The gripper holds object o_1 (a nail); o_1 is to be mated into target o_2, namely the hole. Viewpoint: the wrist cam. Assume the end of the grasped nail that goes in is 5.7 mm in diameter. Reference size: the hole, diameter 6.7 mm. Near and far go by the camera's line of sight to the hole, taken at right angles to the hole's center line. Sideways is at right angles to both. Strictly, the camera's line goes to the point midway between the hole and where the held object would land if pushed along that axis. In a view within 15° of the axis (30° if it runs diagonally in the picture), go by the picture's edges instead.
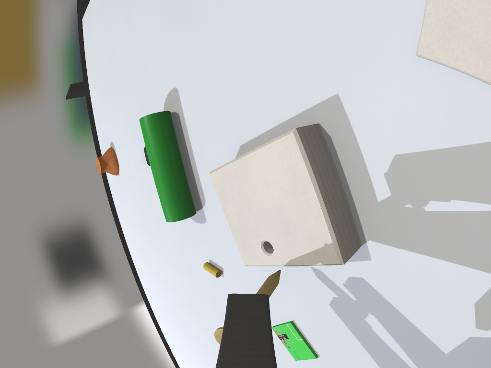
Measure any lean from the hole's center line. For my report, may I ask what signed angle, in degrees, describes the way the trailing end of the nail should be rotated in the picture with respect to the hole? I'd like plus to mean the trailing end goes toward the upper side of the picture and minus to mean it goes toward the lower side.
+12°
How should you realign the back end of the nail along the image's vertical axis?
Tilt it up
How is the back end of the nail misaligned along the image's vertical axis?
Tilted down
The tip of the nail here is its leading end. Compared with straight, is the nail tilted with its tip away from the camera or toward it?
It's tilted with its tip away from the camera.
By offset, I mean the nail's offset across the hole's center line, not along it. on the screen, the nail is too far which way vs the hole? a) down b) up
a
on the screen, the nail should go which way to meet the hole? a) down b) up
b
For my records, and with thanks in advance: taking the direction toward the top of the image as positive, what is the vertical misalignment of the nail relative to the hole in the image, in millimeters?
-12 mm
